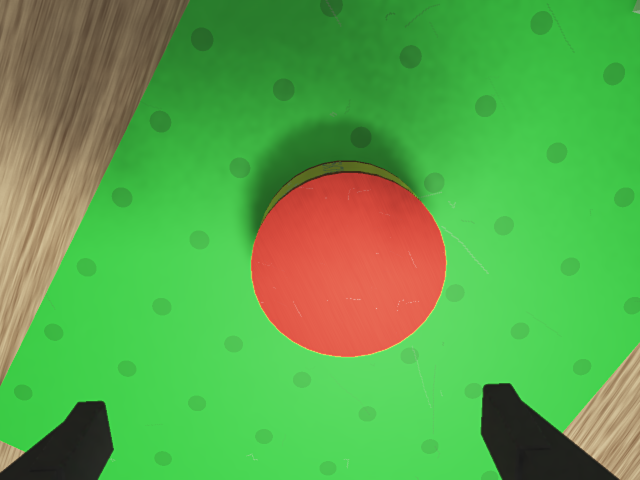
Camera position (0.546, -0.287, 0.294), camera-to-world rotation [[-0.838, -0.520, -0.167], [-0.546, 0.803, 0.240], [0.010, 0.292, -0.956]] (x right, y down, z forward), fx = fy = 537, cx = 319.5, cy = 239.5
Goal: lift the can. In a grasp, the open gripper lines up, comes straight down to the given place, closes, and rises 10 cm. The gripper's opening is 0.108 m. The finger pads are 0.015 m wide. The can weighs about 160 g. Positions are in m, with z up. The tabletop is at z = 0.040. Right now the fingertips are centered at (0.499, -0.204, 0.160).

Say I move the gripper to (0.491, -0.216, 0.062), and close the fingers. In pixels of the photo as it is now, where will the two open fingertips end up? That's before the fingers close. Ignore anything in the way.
(213, 282) and (447, 272)

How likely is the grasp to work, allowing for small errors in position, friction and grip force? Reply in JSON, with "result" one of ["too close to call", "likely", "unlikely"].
{"result": "likely"}

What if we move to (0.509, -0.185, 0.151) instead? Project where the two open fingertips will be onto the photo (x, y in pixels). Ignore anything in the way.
(63, 435) and (408, 420)
